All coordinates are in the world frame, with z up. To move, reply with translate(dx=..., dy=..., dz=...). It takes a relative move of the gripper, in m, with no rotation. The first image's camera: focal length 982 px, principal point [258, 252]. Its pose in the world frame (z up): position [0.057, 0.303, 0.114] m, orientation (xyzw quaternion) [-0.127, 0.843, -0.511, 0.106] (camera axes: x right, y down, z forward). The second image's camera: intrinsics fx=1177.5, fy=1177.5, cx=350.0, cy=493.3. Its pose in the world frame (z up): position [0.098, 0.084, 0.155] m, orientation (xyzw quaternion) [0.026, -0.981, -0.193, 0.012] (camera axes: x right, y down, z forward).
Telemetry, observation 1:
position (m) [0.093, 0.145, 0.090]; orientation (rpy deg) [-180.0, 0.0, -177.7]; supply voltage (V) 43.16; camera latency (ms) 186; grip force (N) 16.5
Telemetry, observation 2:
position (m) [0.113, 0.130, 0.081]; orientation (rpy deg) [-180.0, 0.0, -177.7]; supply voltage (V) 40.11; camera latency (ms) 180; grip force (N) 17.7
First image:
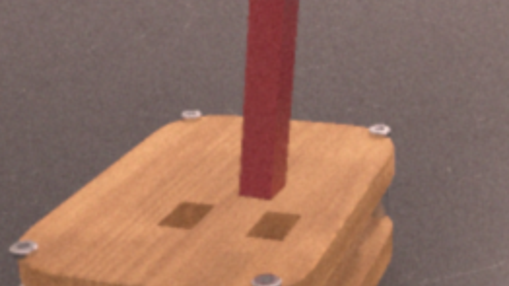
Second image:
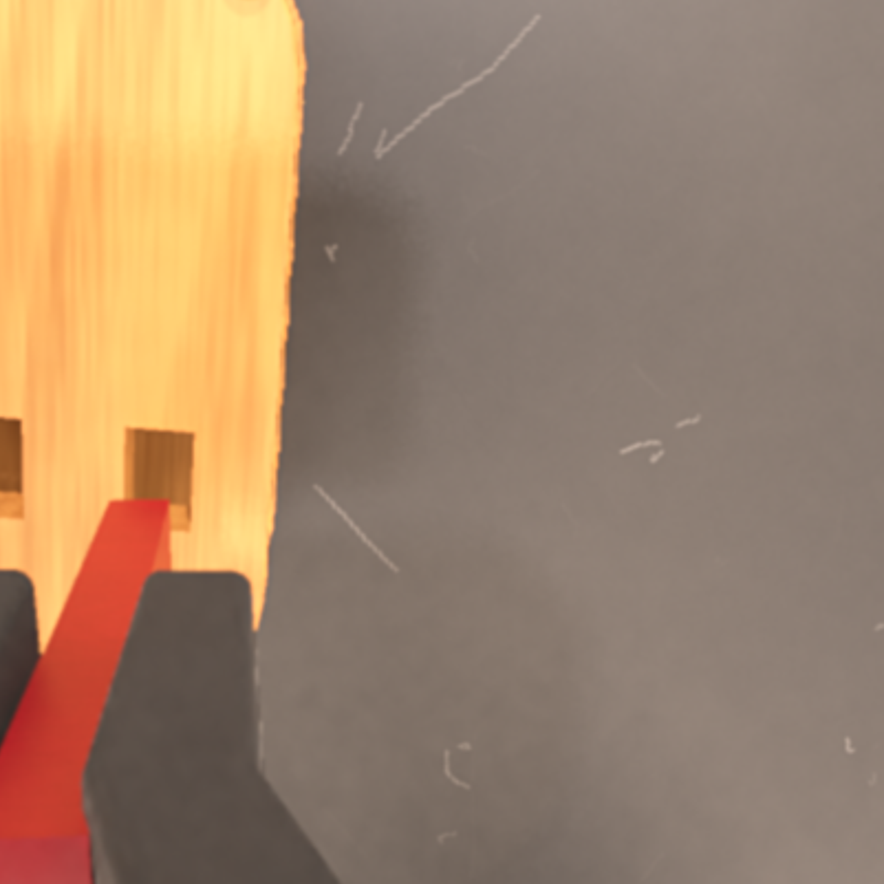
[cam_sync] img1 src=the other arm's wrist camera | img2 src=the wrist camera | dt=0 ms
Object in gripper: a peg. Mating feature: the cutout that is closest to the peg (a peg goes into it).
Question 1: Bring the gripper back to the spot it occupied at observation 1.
translate(dx=-0.020, dy=0.015, dz=0.009)
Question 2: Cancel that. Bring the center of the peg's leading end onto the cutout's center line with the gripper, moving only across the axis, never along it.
translate(dx=-0.001, dy=-0.004, dz=0.000)
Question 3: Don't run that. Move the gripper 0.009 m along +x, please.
translate(dx=0.009, dy=0.000, dz=0.000)
